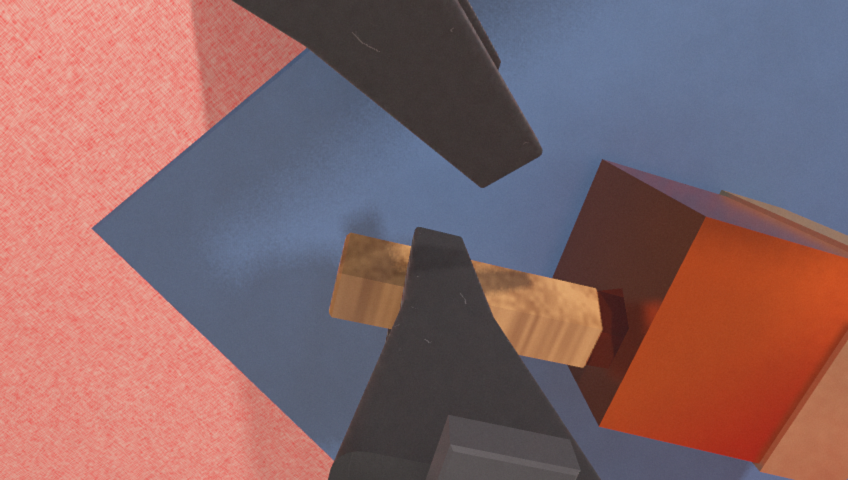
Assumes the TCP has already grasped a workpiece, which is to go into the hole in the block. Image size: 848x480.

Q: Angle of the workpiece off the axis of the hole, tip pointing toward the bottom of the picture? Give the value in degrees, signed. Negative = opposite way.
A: -2

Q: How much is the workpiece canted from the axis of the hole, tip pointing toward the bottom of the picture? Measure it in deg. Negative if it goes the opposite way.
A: -2

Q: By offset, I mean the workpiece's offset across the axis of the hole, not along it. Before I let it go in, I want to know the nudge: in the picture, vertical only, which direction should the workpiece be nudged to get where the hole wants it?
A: Up

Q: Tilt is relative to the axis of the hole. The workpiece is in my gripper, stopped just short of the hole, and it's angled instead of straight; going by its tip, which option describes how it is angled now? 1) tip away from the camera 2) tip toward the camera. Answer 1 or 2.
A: 1

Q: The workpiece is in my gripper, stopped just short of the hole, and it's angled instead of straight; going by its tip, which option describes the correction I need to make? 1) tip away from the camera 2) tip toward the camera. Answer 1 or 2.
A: 2

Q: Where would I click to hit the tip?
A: (581, 326)

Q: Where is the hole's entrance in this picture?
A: (603, 327)

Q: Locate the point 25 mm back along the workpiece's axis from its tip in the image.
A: (521, 313)

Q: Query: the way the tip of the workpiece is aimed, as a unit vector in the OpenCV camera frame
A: [0.96, 0.22, 0.15]

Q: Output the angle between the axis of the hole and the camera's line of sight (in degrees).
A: 62

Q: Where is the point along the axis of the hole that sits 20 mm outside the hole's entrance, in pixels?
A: (556, 315)

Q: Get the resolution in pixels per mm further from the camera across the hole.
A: 1.3

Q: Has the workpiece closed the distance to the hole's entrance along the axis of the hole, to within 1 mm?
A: No

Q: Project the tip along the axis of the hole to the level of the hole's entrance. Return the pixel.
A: (603, 332)

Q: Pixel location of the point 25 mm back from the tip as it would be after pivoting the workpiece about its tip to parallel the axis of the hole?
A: (521, 311)
